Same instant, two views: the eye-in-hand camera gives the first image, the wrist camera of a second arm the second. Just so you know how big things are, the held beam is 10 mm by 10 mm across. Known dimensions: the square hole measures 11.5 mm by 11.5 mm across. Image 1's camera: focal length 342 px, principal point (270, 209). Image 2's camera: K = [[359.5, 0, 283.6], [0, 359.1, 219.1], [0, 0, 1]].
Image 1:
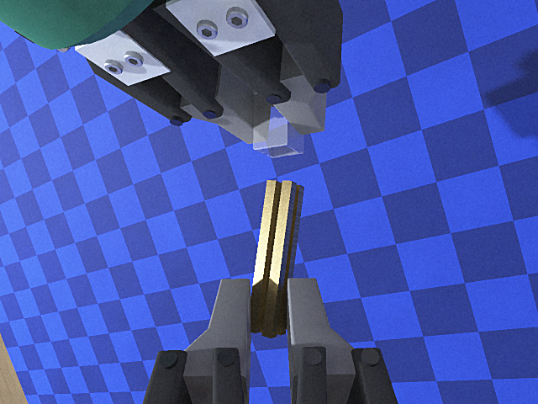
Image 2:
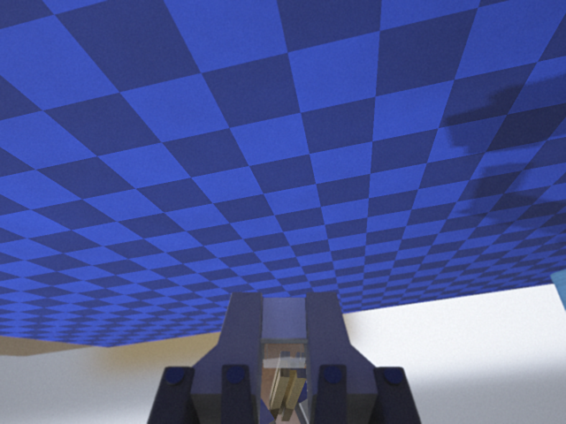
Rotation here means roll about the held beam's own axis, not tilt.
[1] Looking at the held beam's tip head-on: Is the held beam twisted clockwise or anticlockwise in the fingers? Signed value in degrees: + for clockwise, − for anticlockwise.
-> 31
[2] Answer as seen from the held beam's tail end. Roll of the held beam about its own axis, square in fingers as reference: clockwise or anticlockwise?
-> anticlockwise
